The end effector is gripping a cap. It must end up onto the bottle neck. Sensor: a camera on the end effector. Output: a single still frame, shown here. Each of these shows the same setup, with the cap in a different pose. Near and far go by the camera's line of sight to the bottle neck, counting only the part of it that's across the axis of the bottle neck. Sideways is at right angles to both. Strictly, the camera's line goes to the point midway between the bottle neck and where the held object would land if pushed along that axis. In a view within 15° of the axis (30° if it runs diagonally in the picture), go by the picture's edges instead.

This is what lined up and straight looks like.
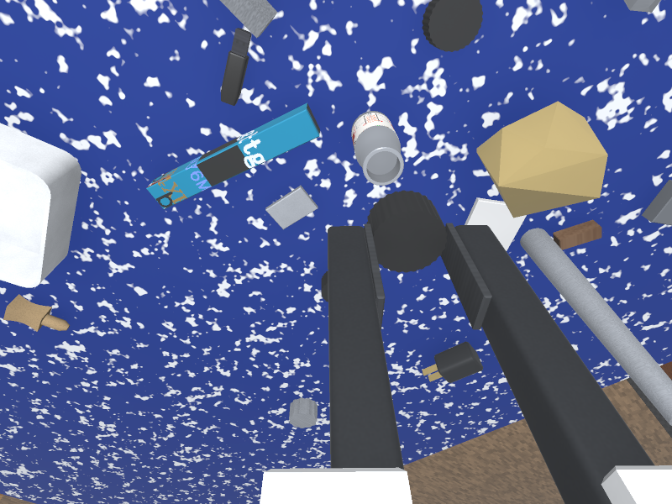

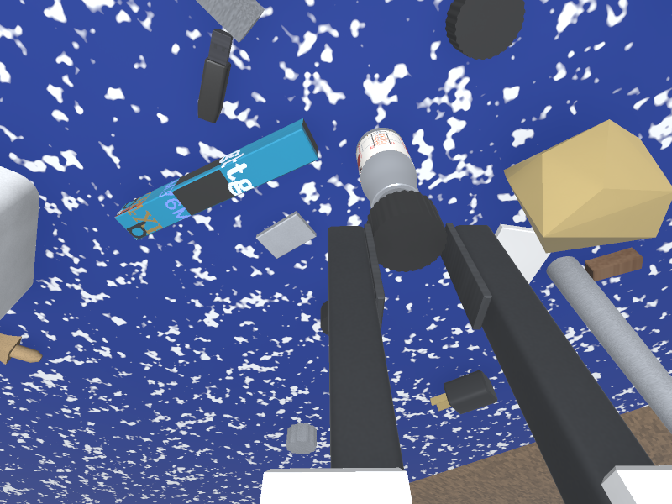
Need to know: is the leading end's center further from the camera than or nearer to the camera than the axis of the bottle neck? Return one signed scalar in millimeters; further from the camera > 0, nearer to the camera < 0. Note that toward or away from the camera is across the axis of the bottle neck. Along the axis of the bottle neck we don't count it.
0.3
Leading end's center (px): (401, 220)
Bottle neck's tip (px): (396, 206)
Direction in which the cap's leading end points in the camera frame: [-0.01, -0.61, 0.79]
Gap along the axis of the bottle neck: 10.2 mm

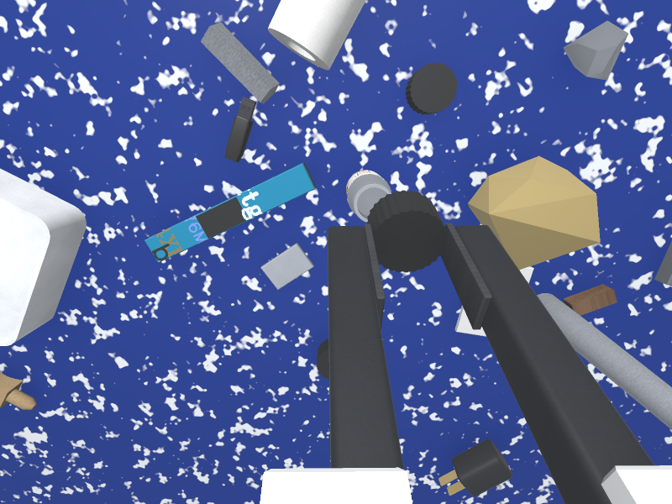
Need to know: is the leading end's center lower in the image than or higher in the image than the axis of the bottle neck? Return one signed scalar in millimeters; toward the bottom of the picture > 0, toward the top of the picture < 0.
-1.5
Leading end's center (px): (401, 221)
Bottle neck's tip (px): (373, 204)
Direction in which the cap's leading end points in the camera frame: [0.00, -0.58, 0.82]
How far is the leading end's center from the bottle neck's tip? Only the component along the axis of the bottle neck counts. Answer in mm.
Hard to tell when looking along the axis: probably 35 to 56 mm. A side view would settle it.

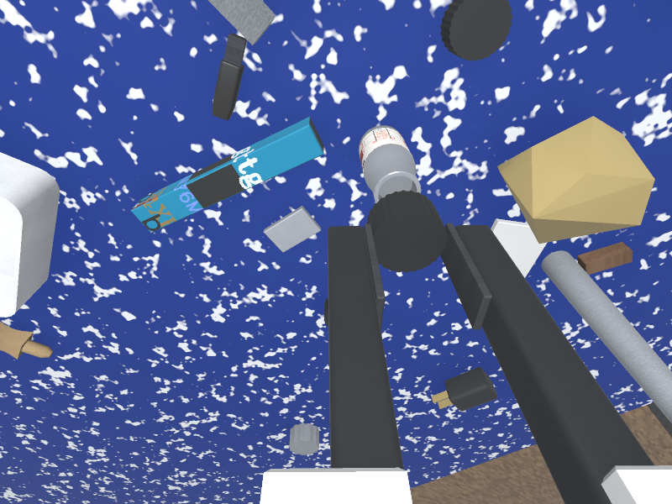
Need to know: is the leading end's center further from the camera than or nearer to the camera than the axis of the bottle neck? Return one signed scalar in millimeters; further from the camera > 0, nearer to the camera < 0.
-1.0
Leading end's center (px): (401, 221)
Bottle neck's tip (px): (397, 193)
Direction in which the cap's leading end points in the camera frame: [0.00, -0.58, 0.82]
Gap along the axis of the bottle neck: 24.0 mm

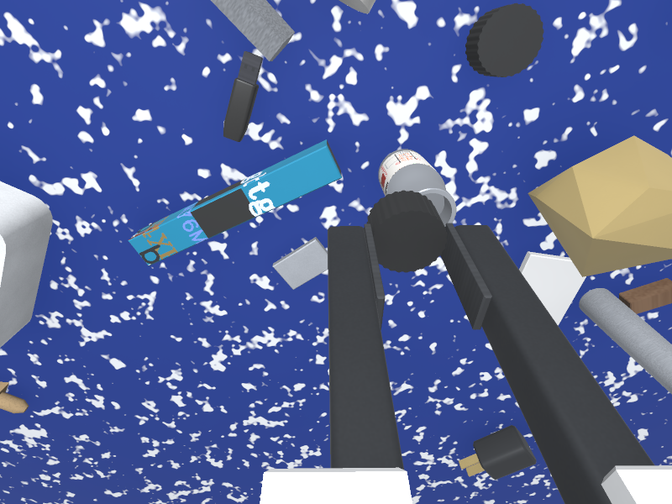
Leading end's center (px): (401, 221)
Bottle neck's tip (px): (429, 213)
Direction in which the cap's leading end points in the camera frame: [0.00, -0.58, 0.82]
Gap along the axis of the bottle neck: 2.1 mm

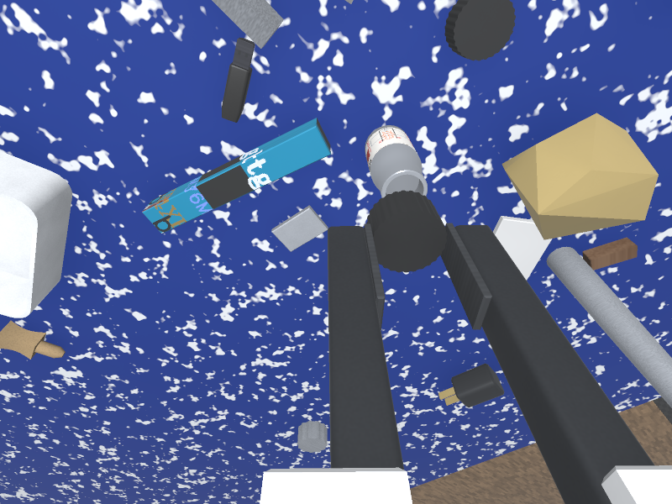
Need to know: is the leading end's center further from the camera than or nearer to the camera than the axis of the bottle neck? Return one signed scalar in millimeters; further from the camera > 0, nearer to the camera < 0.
-3.6
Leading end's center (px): (401, 221)
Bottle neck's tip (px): (404, 191)
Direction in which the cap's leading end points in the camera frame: [-0.01, -0.58, 0.82]
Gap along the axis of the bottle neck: 27.4 mm
